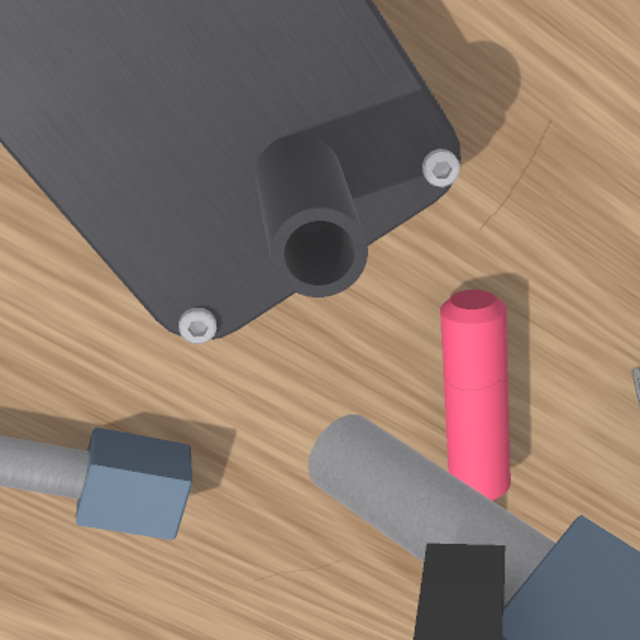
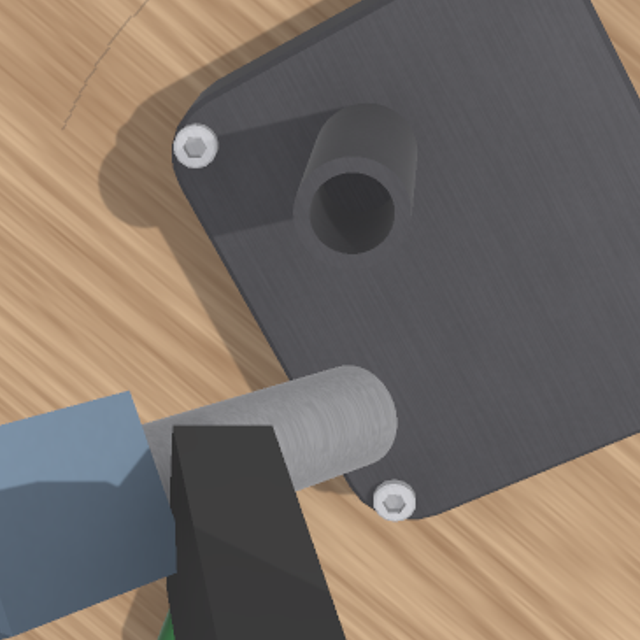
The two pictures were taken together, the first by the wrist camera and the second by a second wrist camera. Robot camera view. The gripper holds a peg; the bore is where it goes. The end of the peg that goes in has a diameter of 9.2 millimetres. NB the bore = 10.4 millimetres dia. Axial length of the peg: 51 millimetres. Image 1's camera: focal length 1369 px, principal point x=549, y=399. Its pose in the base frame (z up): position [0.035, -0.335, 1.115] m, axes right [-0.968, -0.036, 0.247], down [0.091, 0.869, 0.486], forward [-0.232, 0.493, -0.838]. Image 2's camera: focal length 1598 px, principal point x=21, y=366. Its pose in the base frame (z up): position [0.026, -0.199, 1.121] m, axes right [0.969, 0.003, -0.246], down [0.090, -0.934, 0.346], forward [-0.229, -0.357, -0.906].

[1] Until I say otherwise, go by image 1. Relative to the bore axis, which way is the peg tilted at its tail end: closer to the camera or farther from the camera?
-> farther
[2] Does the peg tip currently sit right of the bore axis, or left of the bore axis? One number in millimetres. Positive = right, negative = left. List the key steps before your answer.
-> Tip at x=341, y=451, bore at x=319, y=253
Gap along the axis ≈ 60.0 mm
Pushed straight in, it lands at x=292, y=240
Its miss has a component of 22.9 px left
Scale that way ≈ 6.84 px/mm
Offset = 22.9 / 6.84 = 3.3 mm
Answer: -3.3
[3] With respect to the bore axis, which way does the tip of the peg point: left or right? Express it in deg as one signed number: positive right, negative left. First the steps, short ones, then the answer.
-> Tip at x=341, y=451
30 mm back along its center line: x=537, y=586
If it were straight, that would be at x=380, y=620
The difference has a component of 164.3 px right
At about 10.56 px/mm, that's 164.3 / 10.56 = 15.6 mm
Its tail end leans asin(15.6 / 30) = 31° that way, so its tip points left
Answer: -31
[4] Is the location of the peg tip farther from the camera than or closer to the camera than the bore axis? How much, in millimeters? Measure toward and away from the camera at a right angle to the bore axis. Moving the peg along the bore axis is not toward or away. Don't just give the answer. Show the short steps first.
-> Image 1: tip at x=341, y=451, bore at x=319, y=253
Image 2: tip at x=353, y=415, bore at x=351, y=213
Let g be the gap along the axis, d the offset away from image 1's camera, and s the offset to the right in image 1
s ≈ -3.3 mm
In image 1 it looks 21.6 mm out along the axis: 0.41 g + 0.91 d + 0.02 s = 21.6
In image 2 it looks 17.6 mm out along the axis: 0.26 g - 0.92 d + 0.29 s = 17.6
Solving: g = 60.0 mm, d = -3.2 mm
Answer: closer, 3.2 mm
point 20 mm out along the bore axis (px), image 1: x=335, y=311
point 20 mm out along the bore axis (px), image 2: x=341, y=259
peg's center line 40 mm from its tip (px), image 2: x=30, y=522
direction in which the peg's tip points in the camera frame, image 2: [0.73, -0.17, 0.66]
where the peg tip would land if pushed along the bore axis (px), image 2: x=381, y=234
